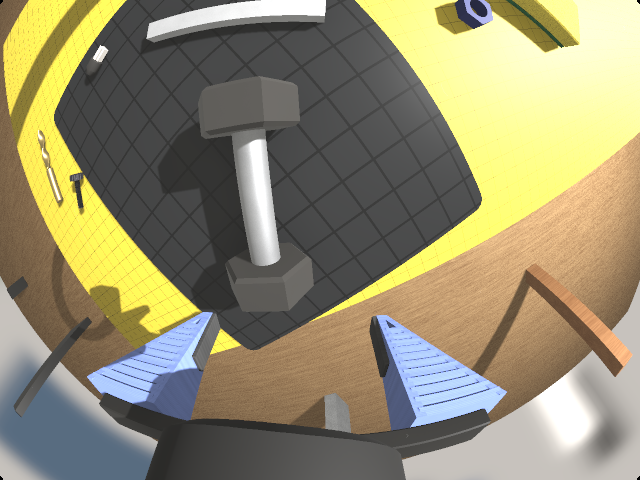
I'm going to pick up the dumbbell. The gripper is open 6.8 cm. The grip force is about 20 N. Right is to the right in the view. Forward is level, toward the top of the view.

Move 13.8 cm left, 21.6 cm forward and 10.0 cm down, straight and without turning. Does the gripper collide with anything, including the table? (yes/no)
no

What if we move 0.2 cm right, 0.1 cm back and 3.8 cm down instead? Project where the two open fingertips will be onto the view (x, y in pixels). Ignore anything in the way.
(242, 278) and (361, 279)

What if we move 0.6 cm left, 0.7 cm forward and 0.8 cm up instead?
(196, 320) and (361, 325)

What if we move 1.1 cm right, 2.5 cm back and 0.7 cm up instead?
(247, 368) and (387, 367)

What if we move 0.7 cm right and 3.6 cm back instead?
(247, 369) and (373, 370)
